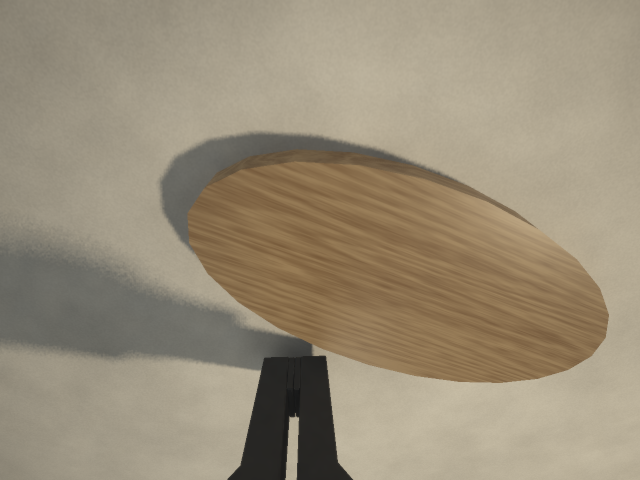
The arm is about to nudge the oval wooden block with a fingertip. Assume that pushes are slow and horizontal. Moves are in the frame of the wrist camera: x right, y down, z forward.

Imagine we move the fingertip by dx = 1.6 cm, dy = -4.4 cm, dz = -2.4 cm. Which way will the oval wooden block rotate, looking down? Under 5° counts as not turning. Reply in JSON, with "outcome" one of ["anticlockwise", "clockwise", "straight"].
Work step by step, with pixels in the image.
The push goes from (296, 371) to (337, 267).
In the image, it goes mostly up.
The center of mass is at (414, 283).
The push's line passes left of the center of mass.
Pushing up, left of the center of mass, turns it clockwise.
Answer: {"outcome": "clockwise"}

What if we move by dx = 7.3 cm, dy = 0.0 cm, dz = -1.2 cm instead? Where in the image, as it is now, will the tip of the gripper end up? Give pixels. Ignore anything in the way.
(491, 383)
